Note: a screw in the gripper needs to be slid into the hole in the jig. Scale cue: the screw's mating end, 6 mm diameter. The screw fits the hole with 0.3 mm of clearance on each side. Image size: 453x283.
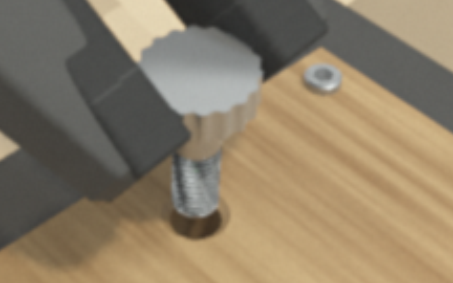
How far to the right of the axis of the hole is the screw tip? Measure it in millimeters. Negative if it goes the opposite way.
0
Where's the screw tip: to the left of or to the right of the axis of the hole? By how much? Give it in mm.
0 mm
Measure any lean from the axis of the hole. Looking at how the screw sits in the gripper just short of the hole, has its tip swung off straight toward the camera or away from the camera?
Its tip has swung 2° away from the camera.
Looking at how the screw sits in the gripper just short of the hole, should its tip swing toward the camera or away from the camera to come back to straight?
Its tip should swing 2° toward the camera.
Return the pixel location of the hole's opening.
(195, 214)
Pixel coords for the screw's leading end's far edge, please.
(195, 182)
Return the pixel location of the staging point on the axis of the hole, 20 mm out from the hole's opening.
(196, 98)
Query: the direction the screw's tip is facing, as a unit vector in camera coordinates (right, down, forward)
[0.00, 0.72, 0.70]
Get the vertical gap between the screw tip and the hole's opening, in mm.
3
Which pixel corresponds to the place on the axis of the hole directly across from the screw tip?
(195, 200)
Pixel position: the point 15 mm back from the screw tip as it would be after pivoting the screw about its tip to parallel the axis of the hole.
(196, 113)
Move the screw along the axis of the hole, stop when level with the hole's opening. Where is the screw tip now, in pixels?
(195, 214)
